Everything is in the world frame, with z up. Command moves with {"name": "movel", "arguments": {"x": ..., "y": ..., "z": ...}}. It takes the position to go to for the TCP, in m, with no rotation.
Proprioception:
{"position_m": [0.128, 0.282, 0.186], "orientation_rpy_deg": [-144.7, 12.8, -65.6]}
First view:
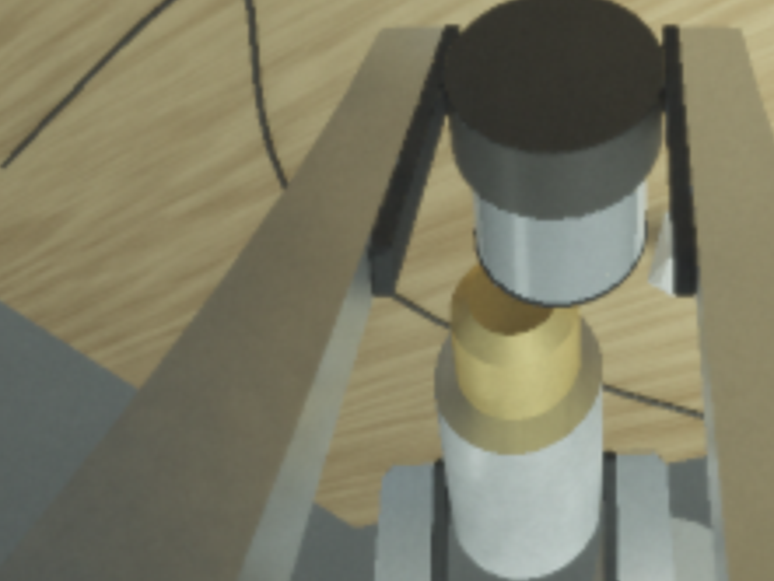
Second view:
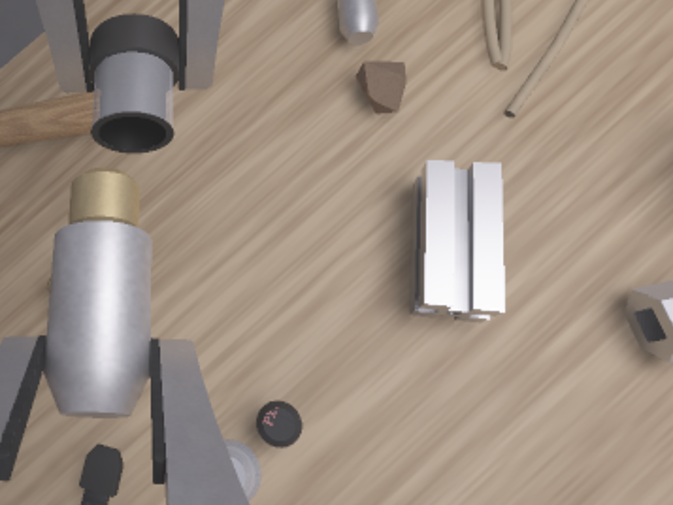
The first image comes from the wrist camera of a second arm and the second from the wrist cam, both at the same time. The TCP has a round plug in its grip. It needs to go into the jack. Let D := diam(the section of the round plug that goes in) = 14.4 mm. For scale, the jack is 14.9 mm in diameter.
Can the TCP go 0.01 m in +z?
{"name": "movel", "arguments": {"x": 0.128, "y": 0.282, "z": 0.196}}
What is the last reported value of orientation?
[-144.7, 12.8, -65.6]
